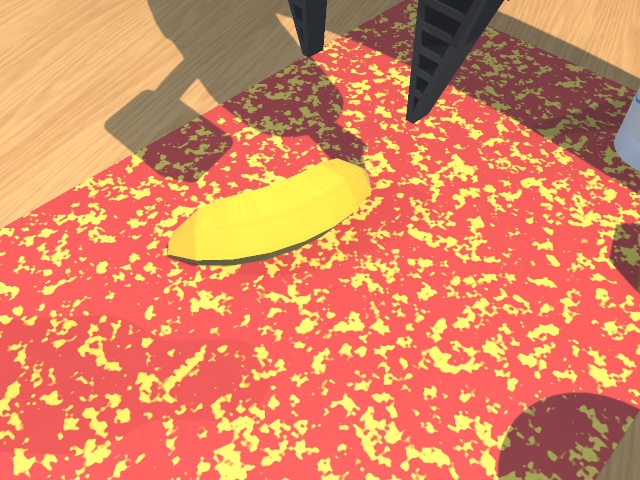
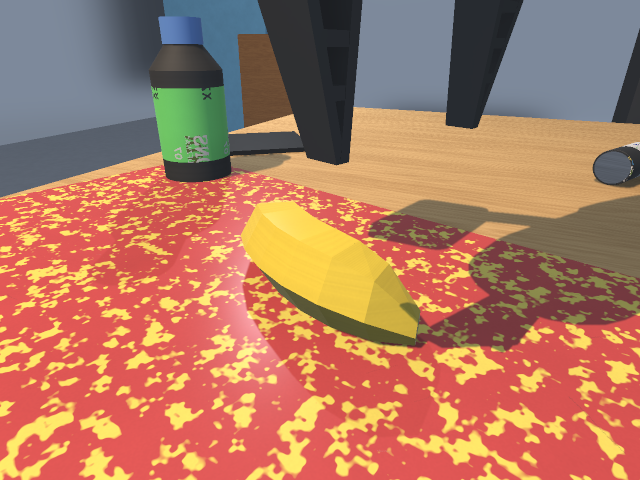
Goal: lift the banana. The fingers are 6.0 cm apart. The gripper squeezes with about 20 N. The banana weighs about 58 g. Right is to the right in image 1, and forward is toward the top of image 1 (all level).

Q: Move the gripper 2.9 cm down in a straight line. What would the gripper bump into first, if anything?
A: Nothing
